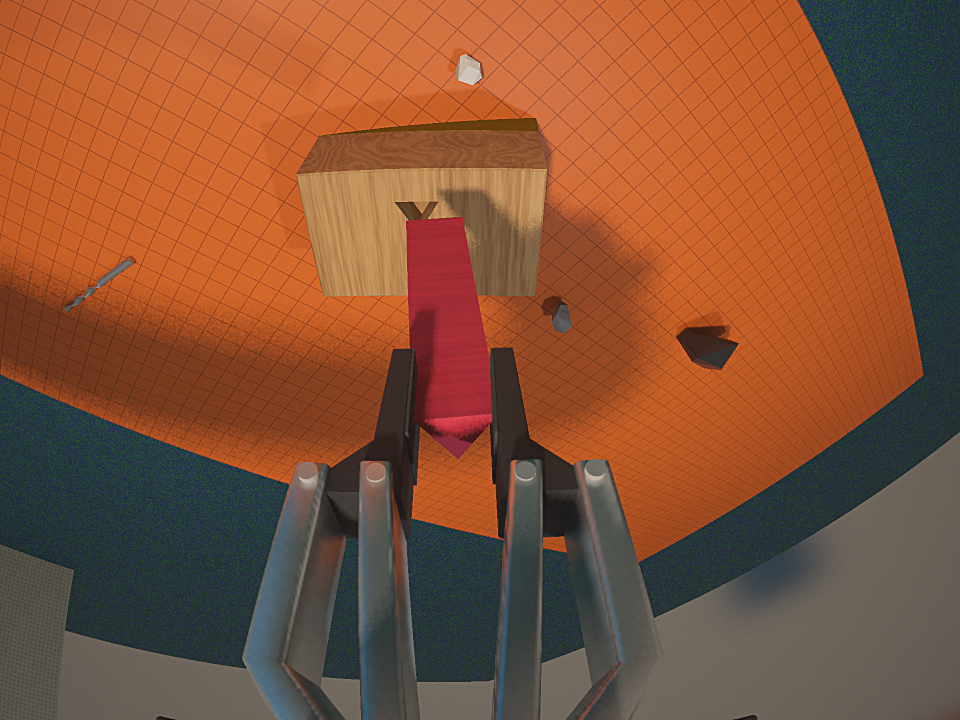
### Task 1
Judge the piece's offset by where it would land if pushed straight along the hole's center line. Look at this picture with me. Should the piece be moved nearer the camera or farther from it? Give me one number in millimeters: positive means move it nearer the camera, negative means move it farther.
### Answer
-28.6 mm

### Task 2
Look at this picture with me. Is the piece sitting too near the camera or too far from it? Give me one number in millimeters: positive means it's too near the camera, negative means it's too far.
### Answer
+28.6 mm

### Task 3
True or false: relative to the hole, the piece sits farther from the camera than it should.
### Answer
False

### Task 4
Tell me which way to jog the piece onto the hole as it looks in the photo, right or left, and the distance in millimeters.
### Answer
Left, 9.1 millimeters

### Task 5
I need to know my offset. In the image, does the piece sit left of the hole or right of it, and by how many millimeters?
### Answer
Right of it, 9.1 mm

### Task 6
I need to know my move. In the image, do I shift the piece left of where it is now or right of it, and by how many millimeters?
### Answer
Left of it, 9.1 mm

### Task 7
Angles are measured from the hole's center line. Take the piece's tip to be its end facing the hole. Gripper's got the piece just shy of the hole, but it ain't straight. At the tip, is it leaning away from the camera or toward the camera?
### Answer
Away

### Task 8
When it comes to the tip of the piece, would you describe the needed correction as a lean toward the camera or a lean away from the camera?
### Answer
Toward

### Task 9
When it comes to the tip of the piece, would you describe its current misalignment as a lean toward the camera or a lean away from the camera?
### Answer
Away

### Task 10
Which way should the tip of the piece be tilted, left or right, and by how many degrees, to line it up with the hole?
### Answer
Right, 6 degrees

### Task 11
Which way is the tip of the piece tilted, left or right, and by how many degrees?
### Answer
Left, 6 degrees
